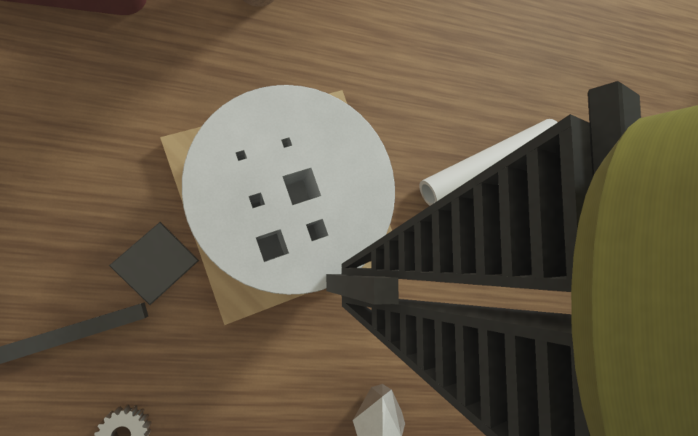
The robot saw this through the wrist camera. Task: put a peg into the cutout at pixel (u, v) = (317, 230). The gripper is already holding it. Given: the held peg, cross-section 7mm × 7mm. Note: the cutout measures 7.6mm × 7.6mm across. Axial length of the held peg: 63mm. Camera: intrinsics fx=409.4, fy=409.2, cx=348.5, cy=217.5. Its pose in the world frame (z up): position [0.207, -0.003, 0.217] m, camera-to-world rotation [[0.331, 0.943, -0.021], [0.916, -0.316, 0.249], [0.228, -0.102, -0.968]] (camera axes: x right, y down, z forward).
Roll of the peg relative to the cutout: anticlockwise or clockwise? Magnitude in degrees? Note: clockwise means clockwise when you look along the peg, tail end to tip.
Clockwise, 19°
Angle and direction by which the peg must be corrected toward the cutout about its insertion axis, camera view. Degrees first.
19° counterclockwise
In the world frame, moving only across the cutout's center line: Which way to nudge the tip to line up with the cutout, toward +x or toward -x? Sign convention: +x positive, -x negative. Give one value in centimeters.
-2.31
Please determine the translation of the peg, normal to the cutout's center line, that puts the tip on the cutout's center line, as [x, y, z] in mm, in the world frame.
[-23.1, 0.5, 0.0]
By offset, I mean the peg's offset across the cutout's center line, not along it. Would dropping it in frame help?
No
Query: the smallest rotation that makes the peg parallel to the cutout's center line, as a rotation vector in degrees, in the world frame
[2, 0, 0]
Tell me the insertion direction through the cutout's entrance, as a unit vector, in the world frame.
[0.00, 0.00, -1.00]
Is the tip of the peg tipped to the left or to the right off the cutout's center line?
Left
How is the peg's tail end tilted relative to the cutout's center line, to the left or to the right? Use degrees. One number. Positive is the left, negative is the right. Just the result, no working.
-2
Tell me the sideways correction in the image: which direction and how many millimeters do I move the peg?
Left, 7.4 mm
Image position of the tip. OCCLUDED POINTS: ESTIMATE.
(334, 282)
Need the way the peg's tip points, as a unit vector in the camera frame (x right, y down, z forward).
[-0.26, 0.11, 0.96]
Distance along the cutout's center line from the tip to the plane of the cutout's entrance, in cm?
Can't tell exactly when looking along the axis: about 0.00 to 1.20 cm. A look from the side would help.
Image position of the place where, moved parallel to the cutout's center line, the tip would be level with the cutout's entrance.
(334, 282)
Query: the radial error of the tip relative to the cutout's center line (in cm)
2.31 cm
